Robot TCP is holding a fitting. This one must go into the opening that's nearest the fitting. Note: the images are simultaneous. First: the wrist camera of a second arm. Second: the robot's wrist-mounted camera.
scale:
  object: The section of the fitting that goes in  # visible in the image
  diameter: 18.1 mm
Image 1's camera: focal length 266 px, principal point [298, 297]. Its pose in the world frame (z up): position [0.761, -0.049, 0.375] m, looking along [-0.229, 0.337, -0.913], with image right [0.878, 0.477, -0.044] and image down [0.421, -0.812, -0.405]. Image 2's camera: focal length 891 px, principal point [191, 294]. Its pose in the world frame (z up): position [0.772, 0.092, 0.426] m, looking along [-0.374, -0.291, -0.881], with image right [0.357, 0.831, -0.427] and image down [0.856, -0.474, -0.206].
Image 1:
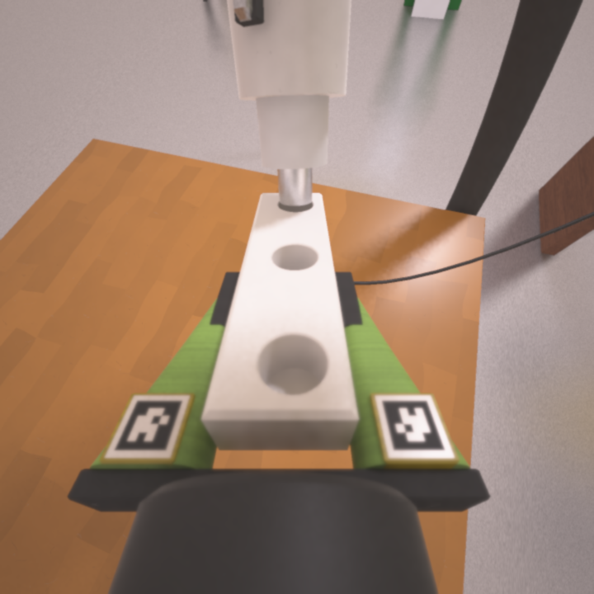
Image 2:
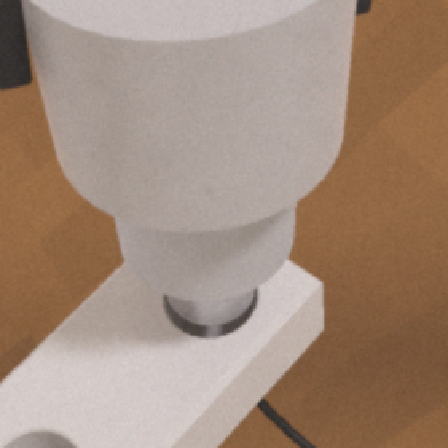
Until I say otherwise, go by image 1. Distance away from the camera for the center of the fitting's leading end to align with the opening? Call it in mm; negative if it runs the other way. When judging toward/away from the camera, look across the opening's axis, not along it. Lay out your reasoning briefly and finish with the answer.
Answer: Image 1: tip at [295, 201], opening at [295, 204]
Image 2: tip at [210, 291], opening at [210, 295]
Let g be the gap along the axis, d the offset away from image 1's camera, and s the offset to the right in image 1
s ≈ 0.1 mm
In image 1 it looks 1.4 mm out along the axis: 0.92 g + 0.4 d = 1.4
In image 2 it looks 0.3 mm across the axis (right is positive): 0.8 d + 0.6 s = 0.3
Solving: g = 1.4 mm, d = 0.3 mm
So: -0.3

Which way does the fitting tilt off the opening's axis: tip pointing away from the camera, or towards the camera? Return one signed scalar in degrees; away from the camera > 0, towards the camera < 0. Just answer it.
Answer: -8
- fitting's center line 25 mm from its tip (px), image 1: [294, 149]
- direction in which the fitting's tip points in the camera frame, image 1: [0.03, 0.82, 0.57]
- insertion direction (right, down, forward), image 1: [0.00, 0.73, 0.68]
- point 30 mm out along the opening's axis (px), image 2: [189, 212]
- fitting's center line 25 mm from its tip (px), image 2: [204, 208]
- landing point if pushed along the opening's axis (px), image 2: [211, 294]
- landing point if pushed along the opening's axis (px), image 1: [295, 203]

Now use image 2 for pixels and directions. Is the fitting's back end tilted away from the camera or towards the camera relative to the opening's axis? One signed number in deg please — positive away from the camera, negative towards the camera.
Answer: 6

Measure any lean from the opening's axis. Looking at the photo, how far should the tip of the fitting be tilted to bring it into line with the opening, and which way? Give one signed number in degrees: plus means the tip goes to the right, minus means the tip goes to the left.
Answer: 6°

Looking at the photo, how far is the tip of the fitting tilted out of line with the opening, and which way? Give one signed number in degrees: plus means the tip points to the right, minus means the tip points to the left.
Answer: -6°
